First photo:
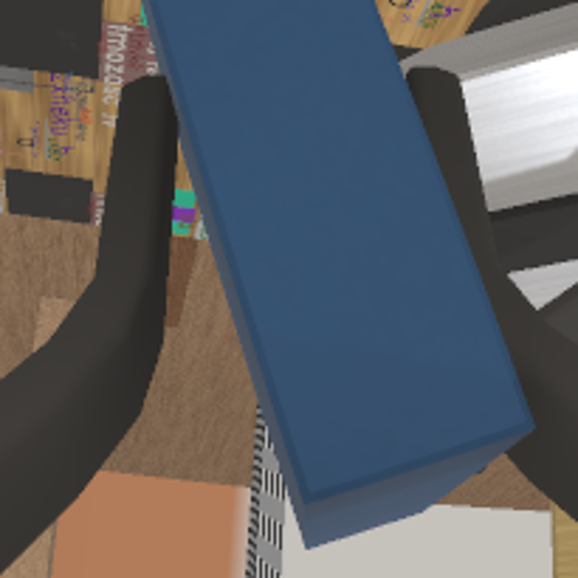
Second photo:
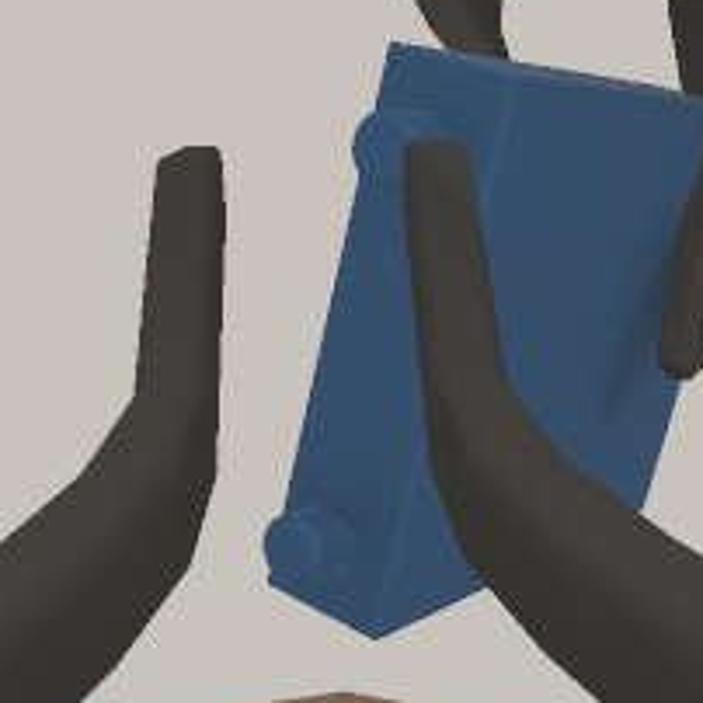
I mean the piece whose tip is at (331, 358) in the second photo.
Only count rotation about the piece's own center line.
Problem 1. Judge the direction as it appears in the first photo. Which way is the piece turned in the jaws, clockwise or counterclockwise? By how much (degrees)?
16° counterclockwise

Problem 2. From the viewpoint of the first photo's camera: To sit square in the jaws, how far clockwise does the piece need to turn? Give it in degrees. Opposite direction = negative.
+16

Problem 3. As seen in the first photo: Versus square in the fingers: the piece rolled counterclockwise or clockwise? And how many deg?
16° counterclockwise

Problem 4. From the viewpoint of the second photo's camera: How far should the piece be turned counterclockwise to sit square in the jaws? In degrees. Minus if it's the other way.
+16
